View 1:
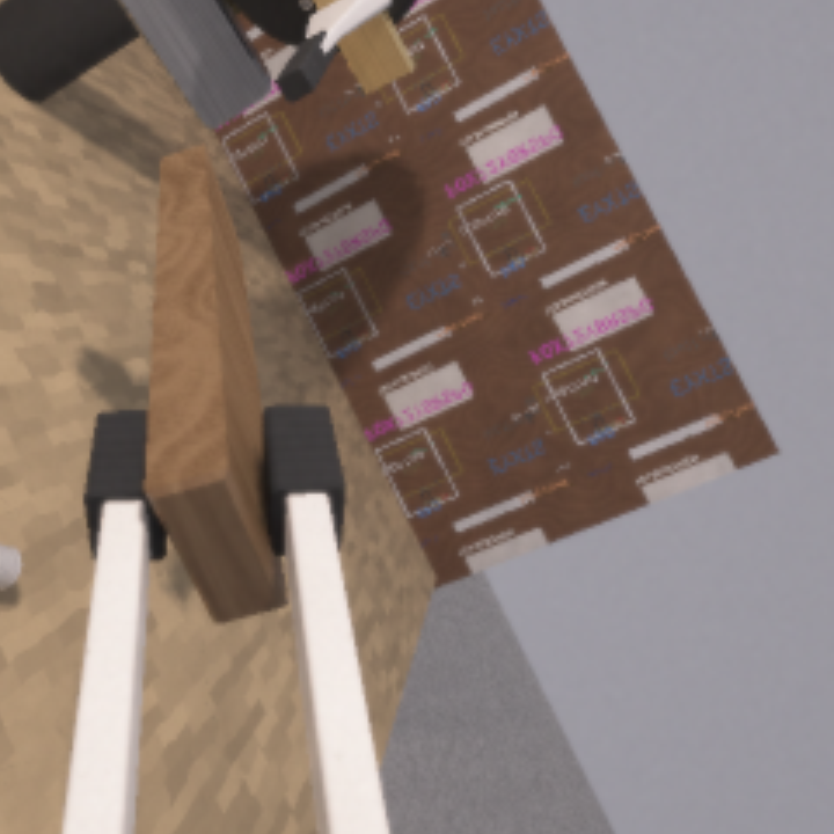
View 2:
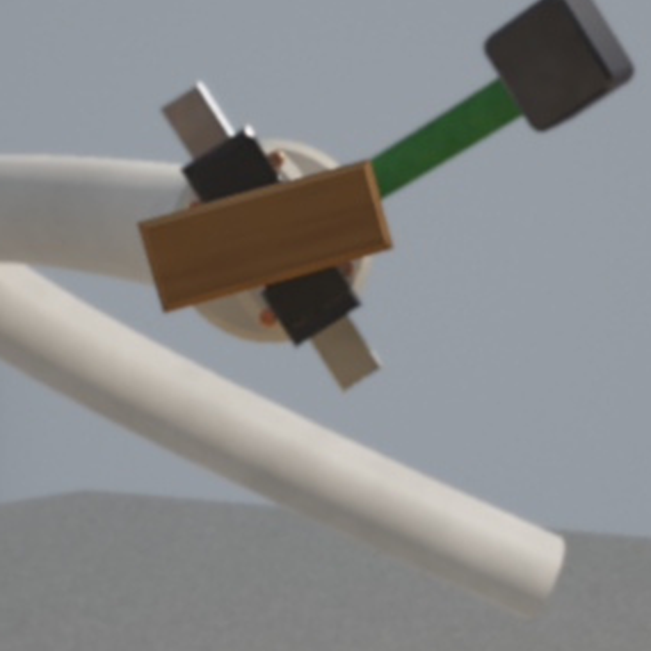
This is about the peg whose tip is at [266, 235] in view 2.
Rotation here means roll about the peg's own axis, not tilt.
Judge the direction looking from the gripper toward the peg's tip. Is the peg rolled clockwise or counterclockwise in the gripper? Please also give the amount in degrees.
Counterclockwise, 17°

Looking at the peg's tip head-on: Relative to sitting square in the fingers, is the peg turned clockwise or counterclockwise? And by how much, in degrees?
Clockwise, 17°

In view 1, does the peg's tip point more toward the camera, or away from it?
Away

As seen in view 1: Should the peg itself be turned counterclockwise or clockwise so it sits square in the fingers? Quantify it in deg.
Clockwise, 17°
